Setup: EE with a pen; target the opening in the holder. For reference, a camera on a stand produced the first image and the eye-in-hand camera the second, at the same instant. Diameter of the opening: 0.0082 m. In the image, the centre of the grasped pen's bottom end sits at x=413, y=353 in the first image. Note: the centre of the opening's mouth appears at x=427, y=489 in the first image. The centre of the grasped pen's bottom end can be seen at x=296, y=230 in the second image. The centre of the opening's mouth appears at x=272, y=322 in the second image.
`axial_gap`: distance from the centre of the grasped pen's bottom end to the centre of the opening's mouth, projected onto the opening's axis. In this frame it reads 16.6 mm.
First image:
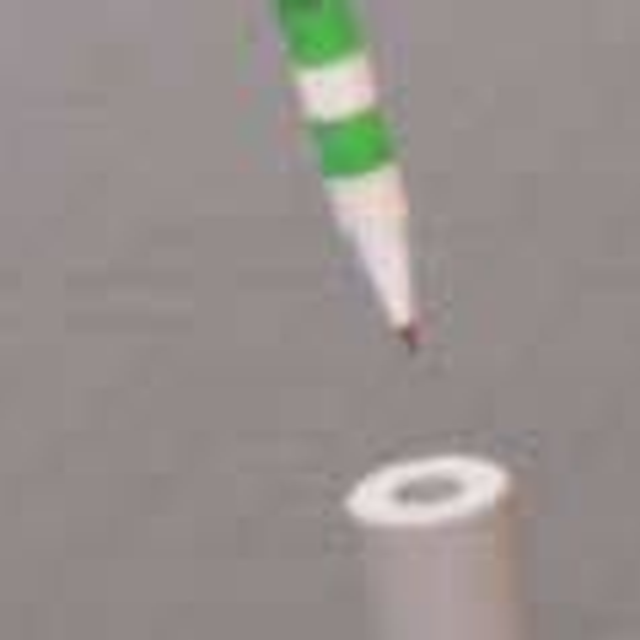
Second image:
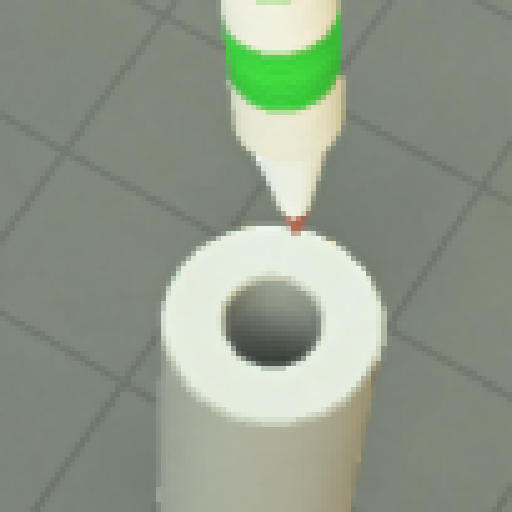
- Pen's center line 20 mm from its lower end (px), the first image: x=364, y=185
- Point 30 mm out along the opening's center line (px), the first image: x=382, y=237
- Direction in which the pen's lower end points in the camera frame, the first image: [0.18, 0.81, 0.56]
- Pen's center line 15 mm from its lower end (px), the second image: x=289, y=123
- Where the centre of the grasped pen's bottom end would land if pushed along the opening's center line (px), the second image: x=284, y=333
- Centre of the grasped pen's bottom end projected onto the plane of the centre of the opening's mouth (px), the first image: x=438, y=491
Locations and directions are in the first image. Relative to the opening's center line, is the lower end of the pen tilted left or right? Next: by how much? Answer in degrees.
6° right
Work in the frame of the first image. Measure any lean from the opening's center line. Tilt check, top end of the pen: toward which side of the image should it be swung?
Right
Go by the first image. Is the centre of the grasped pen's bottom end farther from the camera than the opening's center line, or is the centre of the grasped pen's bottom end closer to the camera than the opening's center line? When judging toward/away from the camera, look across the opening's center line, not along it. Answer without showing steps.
Closer
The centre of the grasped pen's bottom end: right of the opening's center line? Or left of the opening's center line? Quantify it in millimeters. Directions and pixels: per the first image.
1.1 mm right
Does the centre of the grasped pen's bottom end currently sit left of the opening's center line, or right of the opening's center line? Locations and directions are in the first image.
Right
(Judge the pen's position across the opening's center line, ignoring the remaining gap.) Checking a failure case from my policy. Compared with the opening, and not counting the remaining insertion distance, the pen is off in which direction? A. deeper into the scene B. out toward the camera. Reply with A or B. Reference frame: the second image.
B
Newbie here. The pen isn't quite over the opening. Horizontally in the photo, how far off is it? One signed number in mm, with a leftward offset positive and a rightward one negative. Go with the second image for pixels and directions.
-1.1 mm
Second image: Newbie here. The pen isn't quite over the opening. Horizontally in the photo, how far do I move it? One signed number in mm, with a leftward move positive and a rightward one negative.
+1.1 mm
